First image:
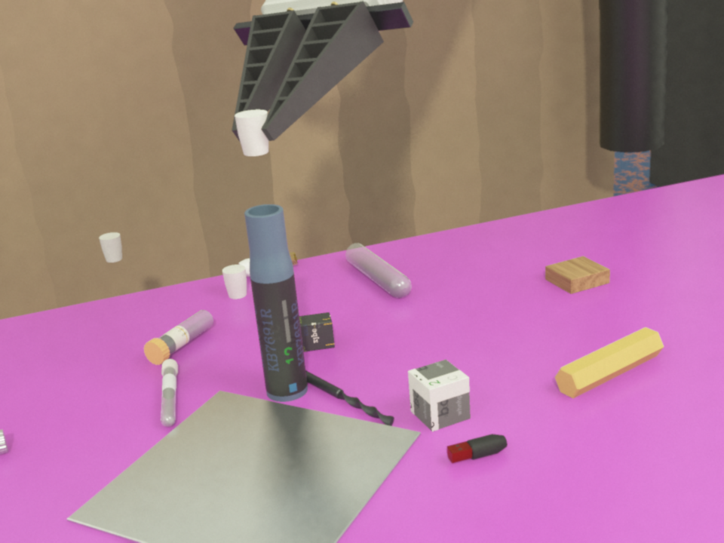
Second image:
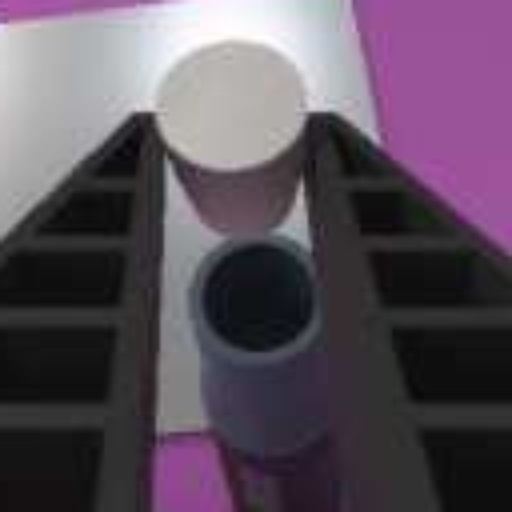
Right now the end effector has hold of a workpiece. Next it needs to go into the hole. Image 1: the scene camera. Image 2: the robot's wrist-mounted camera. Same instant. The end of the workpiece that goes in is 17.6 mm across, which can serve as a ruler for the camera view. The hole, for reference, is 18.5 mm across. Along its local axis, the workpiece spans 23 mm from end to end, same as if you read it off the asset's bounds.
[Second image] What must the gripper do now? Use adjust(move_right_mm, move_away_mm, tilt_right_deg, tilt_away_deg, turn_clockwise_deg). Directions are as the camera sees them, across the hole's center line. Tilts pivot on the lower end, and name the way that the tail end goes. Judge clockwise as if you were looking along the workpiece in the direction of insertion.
adjust(0.0, 0.0, 0, 0, 0)
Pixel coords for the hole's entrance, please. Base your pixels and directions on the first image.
(263, 210)
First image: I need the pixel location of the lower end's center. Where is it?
(256, 152)
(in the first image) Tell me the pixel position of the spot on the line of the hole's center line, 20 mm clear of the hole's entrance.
(259, 178)
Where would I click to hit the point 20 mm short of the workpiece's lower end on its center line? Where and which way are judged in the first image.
(251, 118)
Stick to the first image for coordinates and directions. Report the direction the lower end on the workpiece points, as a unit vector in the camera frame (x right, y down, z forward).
[0.08, 0.92, 0.39]
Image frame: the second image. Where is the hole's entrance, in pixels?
(258, 296)
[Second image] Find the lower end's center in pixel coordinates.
(243, 192)
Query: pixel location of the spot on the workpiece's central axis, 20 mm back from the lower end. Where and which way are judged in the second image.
(232, 115)
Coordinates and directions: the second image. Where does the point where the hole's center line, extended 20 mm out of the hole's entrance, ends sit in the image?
(250, 242)
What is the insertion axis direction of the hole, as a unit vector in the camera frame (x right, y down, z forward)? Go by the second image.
[0.10, 0.58, 0.81]
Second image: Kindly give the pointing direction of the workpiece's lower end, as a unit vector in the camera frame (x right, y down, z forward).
[0.10, 0.58, 0.81]
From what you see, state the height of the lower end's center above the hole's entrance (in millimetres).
35.7 mm
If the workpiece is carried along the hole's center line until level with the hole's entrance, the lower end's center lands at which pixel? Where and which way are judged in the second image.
(258, 296)
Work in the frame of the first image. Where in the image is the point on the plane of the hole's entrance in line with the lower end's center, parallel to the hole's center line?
(263, 210)
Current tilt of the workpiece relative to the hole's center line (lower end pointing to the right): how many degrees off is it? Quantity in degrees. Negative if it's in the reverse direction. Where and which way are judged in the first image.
0.0
